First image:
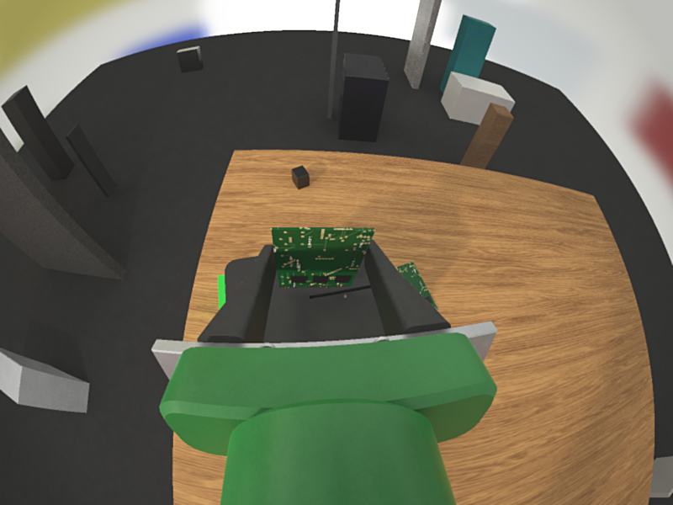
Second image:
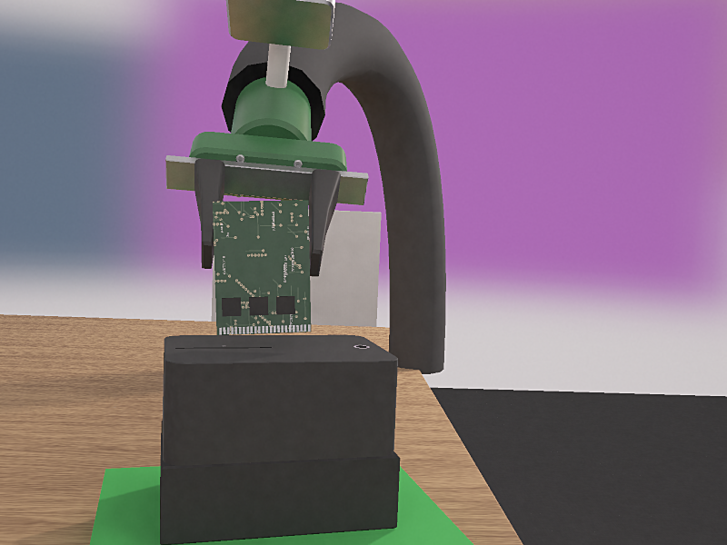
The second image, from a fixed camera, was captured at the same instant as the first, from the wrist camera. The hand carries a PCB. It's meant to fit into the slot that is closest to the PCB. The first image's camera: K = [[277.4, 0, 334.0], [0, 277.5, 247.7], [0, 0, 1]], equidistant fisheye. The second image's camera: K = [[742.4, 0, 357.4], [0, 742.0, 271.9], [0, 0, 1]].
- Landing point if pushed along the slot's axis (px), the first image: (315,290)
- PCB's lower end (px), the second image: (264,333)
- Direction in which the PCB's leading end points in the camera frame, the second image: [0.02, 1.00, 0.09]
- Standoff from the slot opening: 8 mm
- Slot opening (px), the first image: (344,291)
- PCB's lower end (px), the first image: (315,286)
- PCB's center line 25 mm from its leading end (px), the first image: (317,270)
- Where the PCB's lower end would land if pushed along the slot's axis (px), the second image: (263,348)

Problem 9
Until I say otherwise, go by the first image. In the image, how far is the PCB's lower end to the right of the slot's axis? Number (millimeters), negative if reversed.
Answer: -20

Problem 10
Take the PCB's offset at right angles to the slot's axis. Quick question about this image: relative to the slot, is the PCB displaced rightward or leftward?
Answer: It's displaced leftward.
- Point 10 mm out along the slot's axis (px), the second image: (225,328)

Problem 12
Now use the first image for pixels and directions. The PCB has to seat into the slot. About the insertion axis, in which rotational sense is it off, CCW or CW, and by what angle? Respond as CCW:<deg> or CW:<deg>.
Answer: CW:8

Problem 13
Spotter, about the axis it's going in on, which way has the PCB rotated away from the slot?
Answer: Clockwise

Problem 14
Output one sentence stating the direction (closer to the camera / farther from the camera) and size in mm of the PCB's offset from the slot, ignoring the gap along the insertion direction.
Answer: The PCB is 3 mm closer to the camera.

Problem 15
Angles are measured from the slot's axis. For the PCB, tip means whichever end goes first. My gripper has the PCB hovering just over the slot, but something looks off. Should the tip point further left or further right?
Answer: Further right.
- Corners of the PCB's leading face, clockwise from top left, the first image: (280,285), (349,284), (350,286), (280,287)
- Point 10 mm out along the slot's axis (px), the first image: (345,286)
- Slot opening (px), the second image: (224,347)
